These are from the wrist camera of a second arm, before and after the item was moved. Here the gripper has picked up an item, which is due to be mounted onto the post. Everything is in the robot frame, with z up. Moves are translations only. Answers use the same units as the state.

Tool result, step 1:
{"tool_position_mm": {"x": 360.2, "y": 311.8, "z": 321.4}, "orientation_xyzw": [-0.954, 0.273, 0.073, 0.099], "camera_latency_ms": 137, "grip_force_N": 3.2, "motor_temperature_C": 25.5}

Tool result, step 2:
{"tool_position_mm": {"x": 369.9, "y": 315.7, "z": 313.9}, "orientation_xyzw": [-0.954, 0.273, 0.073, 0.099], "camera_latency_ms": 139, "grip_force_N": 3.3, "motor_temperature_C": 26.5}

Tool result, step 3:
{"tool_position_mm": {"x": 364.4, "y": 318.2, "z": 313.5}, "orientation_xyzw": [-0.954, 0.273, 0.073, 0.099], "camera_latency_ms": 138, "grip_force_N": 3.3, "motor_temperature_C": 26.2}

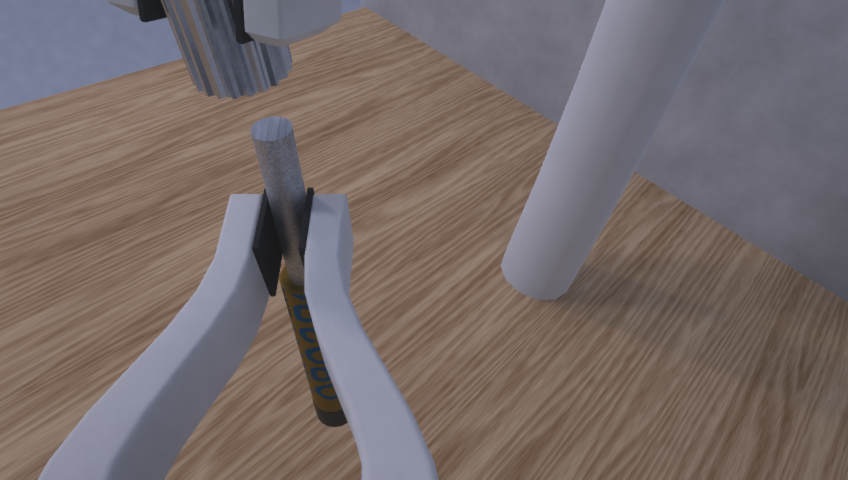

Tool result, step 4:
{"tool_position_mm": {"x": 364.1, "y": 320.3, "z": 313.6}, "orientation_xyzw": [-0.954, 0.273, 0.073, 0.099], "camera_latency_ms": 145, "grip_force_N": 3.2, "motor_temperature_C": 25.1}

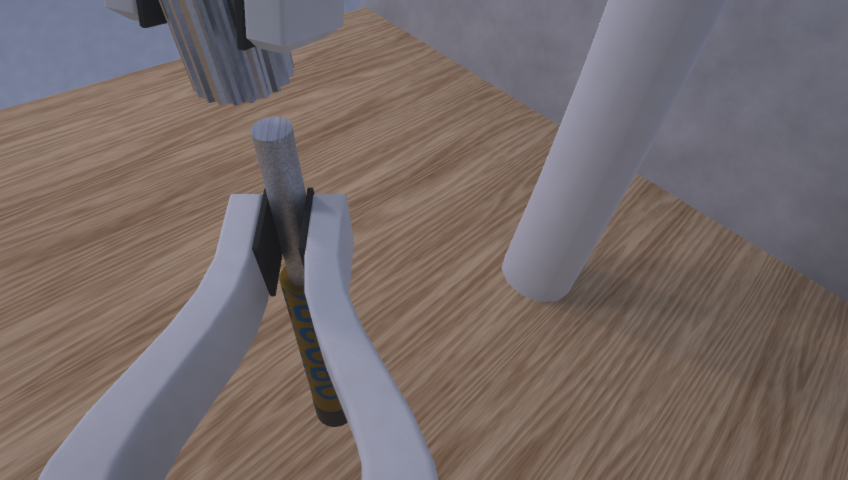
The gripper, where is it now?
{"x": 364.1, "y": 320.3, "z": 313.6}
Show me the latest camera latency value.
145 ms
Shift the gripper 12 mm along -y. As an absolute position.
{"x": 364.1, "y": 308.3, "z": 313.6}
